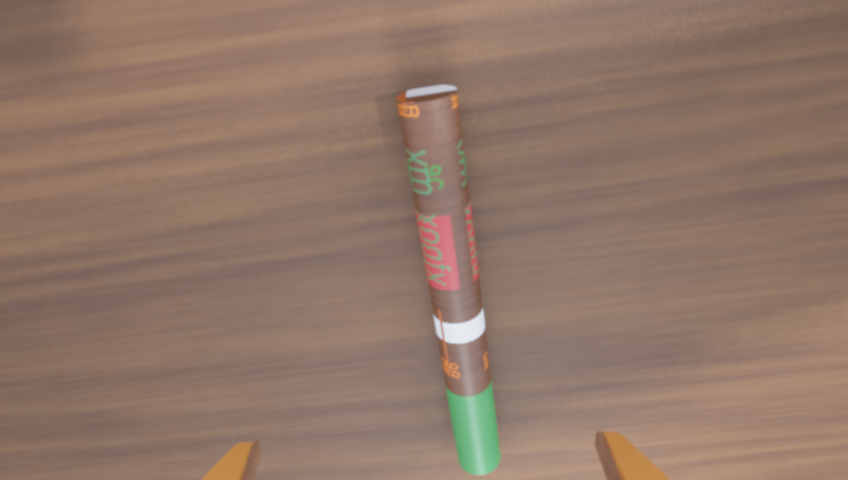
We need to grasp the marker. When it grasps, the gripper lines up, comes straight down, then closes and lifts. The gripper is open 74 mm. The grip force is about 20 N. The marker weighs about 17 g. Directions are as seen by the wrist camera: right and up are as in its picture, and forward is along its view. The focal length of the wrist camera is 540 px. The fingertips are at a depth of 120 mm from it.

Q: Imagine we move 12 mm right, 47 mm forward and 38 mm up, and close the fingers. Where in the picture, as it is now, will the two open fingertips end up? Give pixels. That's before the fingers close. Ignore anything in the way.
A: (347, 266) and (586, 259)

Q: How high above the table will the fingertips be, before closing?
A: 7 mm

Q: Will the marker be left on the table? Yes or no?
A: No

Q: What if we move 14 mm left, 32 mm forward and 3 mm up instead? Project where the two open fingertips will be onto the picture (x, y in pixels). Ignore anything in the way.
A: (247, 392) and (510, 385)
